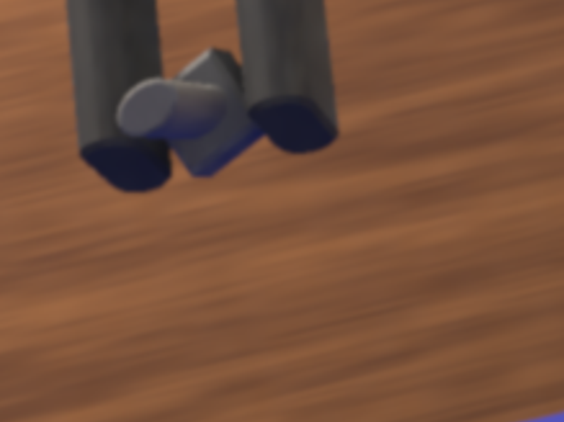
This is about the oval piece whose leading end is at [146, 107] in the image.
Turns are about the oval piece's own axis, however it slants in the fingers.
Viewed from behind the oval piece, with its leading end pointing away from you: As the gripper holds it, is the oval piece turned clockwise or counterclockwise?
Clockwise

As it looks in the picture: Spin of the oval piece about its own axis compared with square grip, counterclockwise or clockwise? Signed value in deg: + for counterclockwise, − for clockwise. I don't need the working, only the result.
24

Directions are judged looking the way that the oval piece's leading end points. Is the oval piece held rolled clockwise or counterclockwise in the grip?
Clockwise

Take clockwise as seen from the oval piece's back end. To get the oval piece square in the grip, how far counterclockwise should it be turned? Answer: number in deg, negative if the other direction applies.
24

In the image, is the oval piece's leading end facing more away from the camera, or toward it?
Toward
